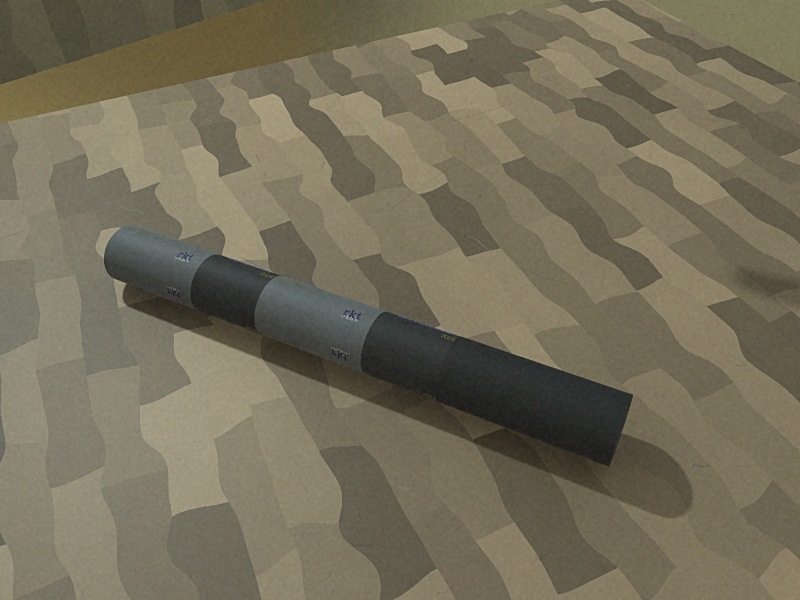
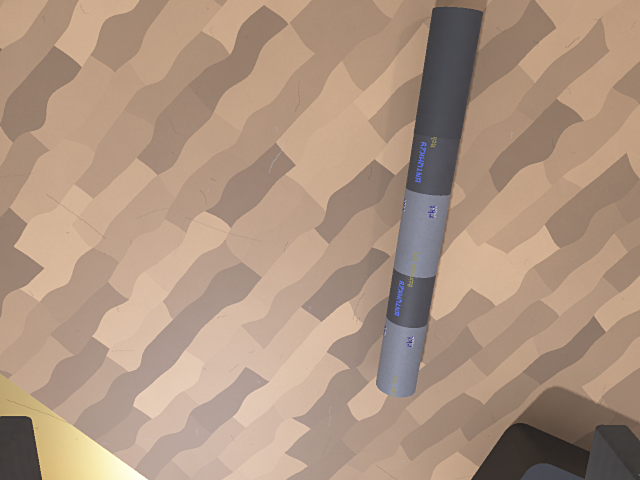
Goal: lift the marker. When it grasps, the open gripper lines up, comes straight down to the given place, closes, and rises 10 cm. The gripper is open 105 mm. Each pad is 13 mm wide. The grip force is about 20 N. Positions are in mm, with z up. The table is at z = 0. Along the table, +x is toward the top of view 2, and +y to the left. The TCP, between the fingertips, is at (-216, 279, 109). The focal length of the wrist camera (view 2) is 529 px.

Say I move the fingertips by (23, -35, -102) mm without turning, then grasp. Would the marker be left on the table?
No.

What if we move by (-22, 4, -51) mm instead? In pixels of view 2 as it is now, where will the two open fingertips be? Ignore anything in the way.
(124, 397) and (480, 402)
